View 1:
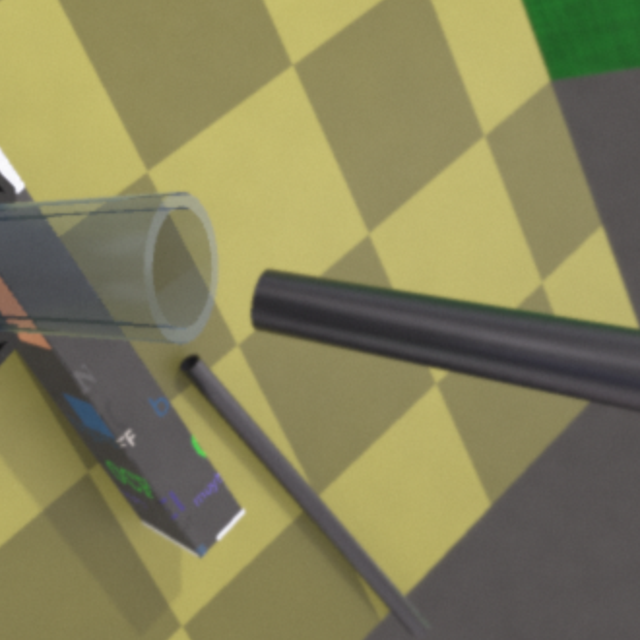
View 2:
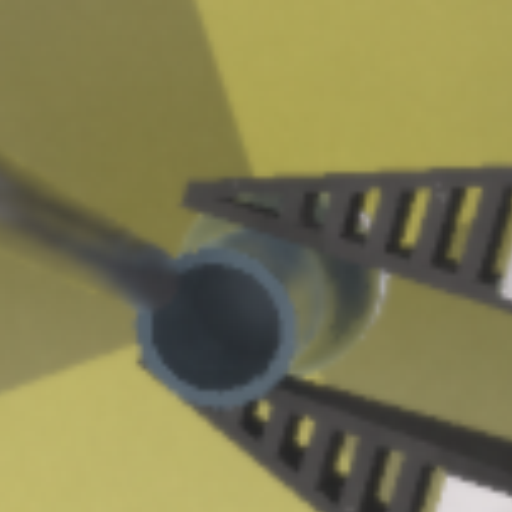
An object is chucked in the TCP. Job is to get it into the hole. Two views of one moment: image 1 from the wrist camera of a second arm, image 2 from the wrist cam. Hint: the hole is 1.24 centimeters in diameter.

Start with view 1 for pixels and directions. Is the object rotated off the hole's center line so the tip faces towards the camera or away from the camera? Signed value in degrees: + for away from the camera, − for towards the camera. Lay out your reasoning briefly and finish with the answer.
If it were straight, the object would be seen about 67° from end-on
It's seen about 72° from end-on
Its tail end leans 72 - 67 = 5° away from the camera, so its tip points towards the camera
Answer: -5
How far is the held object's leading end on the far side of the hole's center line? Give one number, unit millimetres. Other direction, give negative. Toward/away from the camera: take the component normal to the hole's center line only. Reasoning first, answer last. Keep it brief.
Tip at x=263, y=299, hole at x=183, y=267
Gap along the axis ≈ 5.2 mm
Pushed straight in, it lands at x=215, y=298
Its miss has a component of 32.2 px away from the camera
Scale that way ≈ 4.5 px/mm
Offset = 32.2 / 4.5 = 7.2 mm
Answer: +7.2
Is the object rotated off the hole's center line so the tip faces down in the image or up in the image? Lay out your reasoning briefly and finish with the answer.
Tip at x=263, y=299
20 mm back along its center line: x=489, y=342
If it were straight, that would be at x=490, y=306
The difference has a component of 36.9 px down in the image
At about 11.48 px/mm, that's 36.9 / 11.48 = 3.2 mm
Its tail end leans asin(3.2 / 20) = 9° that way, so its tip points up in the image
Answer: Up
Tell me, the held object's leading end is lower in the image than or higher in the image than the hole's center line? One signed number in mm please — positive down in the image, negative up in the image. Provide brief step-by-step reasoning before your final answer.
Tip at x=263, y=299, hole at x=183, y=267
Gap along the axis ≈ 5.2 mm
Pushed straight in, it lands at x=215, y=298
Its miss has a component of 29.8 px down in the image
Scale that way ≈ 9.56 px/mm
Offset = 29.8 / 9.56 = 3.1 mm
Answer: +3.1
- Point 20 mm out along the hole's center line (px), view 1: x=401, y=268
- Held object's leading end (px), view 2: x=144, y=277
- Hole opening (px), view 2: x=215, y=327
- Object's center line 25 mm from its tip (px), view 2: x=91, y=250
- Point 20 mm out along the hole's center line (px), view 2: x=185, y=351
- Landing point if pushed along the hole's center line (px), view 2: x=153, y=273
